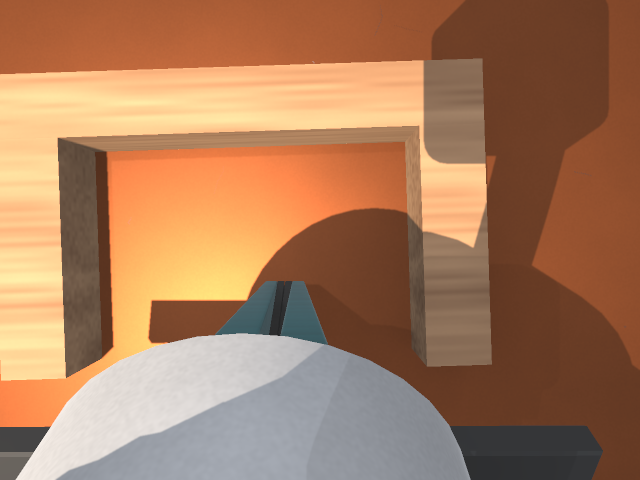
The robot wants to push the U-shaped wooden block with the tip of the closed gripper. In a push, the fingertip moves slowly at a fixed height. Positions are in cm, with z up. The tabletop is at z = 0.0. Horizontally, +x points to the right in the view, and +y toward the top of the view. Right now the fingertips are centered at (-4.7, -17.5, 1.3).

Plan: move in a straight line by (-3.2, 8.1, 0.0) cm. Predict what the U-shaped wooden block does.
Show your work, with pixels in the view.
The push goes from (285, 286) to (171, 4).
In the view, it goes mostly up.
The center of mass is at (245, 179).
The push's line passes through the center of mass.
Pushing up, through the center of mass, slides it with almost no turn.
Answer: It slides along with almost no turn.
